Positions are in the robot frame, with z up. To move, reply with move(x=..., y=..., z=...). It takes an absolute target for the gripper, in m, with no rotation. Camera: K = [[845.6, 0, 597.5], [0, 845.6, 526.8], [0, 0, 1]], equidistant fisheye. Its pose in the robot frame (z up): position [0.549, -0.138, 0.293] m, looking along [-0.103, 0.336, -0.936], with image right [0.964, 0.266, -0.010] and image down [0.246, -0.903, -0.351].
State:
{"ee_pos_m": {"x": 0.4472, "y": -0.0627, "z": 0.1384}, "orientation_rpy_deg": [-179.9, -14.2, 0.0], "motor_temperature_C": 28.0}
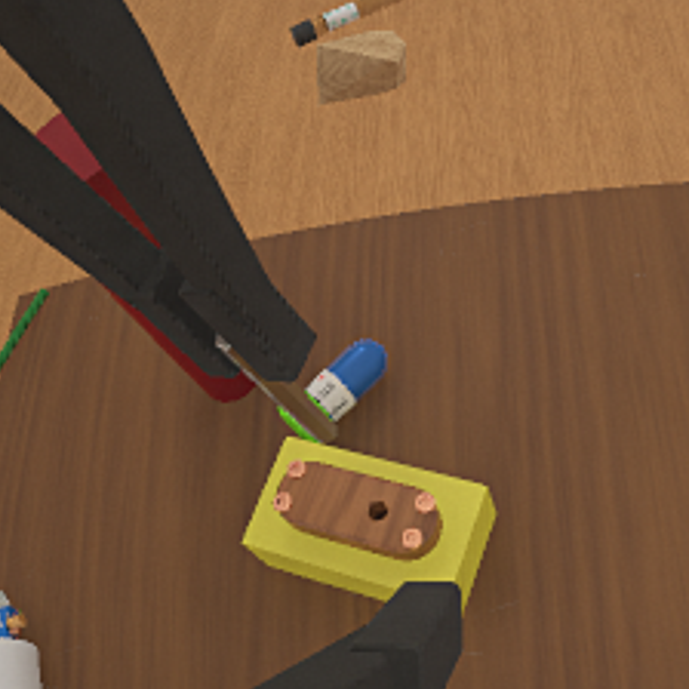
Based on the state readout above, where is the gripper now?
{"x": 0.4472, "y": -0.0627, "z": 0.1384}

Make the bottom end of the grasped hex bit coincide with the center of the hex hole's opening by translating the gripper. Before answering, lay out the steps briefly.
Now at {"x": 0.4472, "y": -0.0627, "z": 0.1384}
Move by {"x": 0.0000, "y": 0.0000, "z": -0.0577}
x: 0.4472 + 0.0000 = 0.4472
y: -0.0627 + 0.0000 = -0.0627
z: 0.1384 - 0.0577 = 0.0807
Final answer: move(x=0.4472, y=-0.0627, z=0.0807)
